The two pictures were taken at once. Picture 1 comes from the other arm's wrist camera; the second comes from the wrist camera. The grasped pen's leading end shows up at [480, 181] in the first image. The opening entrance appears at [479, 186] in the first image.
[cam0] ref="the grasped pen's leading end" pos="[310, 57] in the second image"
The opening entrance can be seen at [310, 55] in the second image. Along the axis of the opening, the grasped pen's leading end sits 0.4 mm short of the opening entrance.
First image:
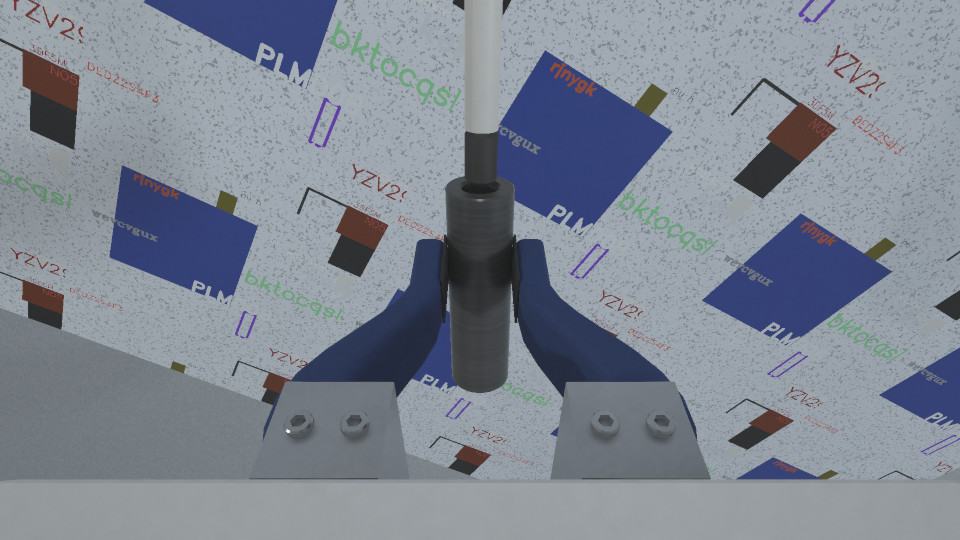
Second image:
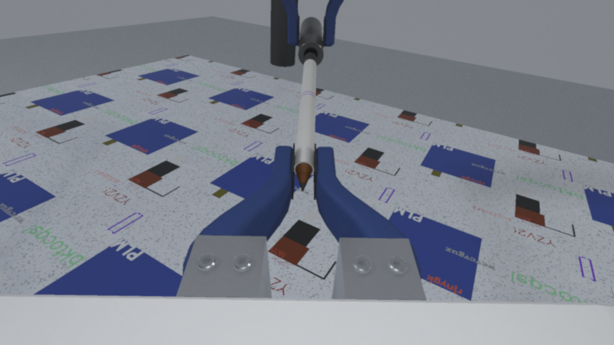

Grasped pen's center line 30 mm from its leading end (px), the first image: [482, 45]
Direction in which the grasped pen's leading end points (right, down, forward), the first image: [-0.02, 0.86, 0.51]
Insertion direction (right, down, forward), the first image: [0.00, 0.86, 0.51]
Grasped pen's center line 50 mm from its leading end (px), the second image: [308, 92]
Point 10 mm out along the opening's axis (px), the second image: [310, 60]
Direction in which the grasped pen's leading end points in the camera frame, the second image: [0.03, -0.64, 0.77]
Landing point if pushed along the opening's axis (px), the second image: [310, 57]
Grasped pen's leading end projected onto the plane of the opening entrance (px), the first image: [480, 183]

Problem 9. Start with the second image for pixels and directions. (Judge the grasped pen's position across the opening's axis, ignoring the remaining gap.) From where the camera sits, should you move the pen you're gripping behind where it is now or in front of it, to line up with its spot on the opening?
In front

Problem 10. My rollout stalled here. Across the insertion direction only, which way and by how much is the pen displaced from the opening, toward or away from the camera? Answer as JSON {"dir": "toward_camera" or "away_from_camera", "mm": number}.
{"dir": "away_from_camera", "mm": 2}

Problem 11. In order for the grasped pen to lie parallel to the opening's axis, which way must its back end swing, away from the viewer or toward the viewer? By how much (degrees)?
0 deg

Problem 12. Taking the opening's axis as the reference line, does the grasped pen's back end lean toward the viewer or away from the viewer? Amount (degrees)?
0 deg

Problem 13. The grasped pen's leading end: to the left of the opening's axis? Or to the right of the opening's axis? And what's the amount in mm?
0 mm

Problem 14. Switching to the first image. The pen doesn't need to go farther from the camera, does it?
No, it doesn't.

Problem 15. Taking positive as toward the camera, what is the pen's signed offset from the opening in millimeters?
-2 mm
